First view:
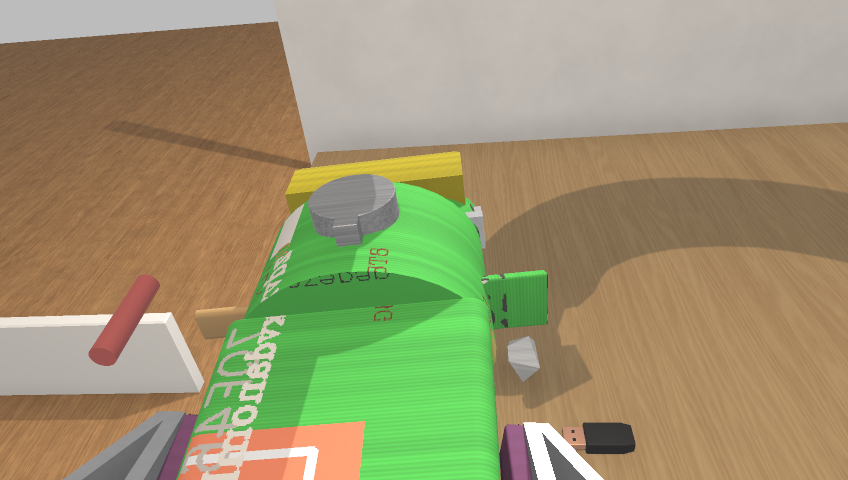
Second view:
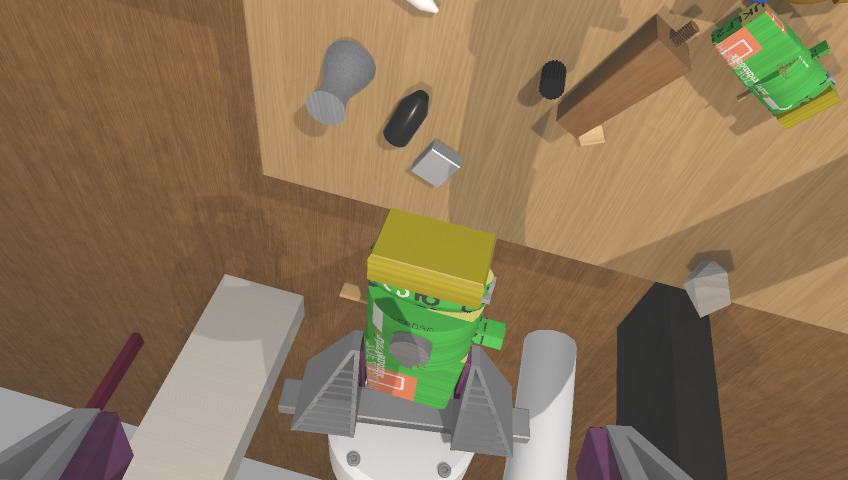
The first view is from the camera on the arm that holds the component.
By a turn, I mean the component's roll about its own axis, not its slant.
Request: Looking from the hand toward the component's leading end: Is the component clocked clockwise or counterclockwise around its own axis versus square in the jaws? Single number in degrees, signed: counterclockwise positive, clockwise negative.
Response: +10
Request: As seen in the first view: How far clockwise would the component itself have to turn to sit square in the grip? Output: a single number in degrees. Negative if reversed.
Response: +10
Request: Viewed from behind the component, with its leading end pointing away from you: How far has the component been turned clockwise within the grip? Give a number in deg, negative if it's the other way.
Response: -10
